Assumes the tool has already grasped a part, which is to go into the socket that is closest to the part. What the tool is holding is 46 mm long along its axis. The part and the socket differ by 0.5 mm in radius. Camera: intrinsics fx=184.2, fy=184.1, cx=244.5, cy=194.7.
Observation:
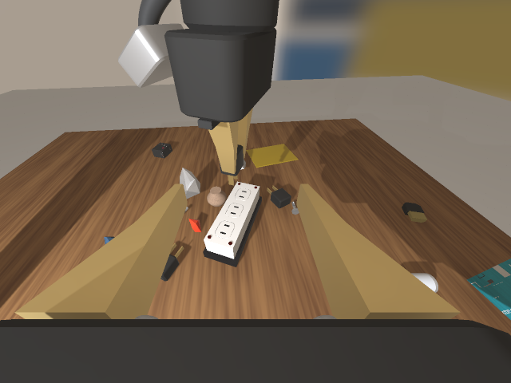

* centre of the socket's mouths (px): (234, 210)
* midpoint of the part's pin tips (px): (233, 181)
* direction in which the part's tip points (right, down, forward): [0.01, 0.72, 0.69]
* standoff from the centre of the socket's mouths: 0.0545 m
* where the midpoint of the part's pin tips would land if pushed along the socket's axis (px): (235, 210)
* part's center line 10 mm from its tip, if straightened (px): (232, 175)
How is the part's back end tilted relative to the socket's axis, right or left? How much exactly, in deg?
Unclear from this view: probably between 6° left and 24° right. I'd look again from closer, or from another side.
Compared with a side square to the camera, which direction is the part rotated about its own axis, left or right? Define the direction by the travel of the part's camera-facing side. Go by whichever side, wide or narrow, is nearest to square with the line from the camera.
left
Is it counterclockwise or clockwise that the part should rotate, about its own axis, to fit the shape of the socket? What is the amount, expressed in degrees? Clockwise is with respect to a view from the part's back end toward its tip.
Unclear from this view: probably between 20° clockwise and 12° counterclockwise. A closer look or another angle would help.
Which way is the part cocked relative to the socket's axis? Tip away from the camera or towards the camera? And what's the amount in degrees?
Can't tell exactly from this view: probably between 32° towards and 4° away. I'd look again from closer, or from another side.
